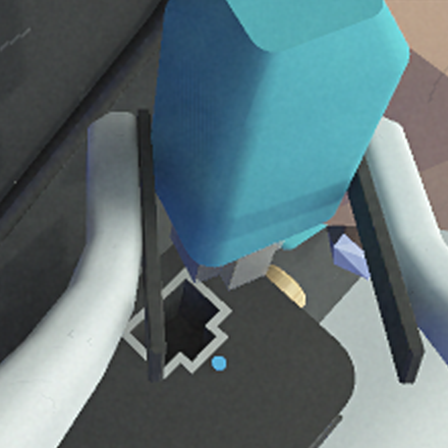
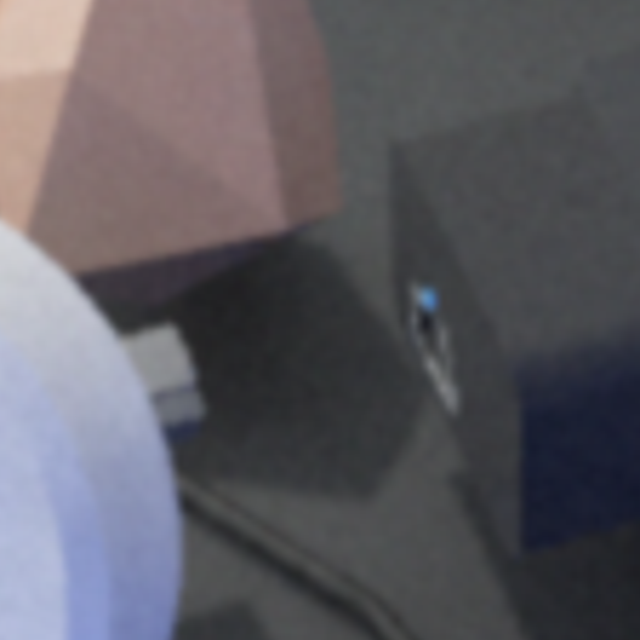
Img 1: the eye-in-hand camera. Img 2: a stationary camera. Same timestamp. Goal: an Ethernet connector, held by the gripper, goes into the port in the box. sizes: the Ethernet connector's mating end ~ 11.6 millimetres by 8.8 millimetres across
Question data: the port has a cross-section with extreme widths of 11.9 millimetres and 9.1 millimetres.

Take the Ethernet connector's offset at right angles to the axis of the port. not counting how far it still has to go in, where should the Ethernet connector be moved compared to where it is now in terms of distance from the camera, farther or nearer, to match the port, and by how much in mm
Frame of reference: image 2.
farther, 0.6 mm
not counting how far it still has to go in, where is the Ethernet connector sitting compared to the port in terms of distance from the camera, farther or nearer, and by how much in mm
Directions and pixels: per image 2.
nearer, 0.6 mm
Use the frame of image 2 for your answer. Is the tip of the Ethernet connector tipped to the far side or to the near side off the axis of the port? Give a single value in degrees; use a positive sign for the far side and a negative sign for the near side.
0
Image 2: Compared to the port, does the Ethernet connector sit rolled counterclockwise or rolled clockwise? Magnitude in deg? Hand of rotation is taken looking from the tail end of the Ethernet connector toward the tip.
20° clockwise
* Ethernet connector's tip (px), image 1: (225, 243)
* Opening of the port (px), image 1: (175, 321)
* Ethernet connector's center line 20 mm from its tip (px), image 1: (246, 166)
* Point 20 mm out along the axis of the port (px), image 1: (186, 269)
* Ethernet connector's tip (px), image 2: (188, 380)
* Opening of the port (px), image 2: (432, 348)
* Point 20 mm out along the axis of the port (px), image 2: (272, 391)
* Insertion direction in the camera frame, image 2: [0.92, -0.27, 0.29]
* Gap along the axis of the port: 29.4 mm
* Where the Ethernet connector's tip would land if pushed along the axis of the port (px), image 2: (425, 316)
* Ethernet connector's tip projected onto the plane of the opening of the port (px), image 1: (201, 324)
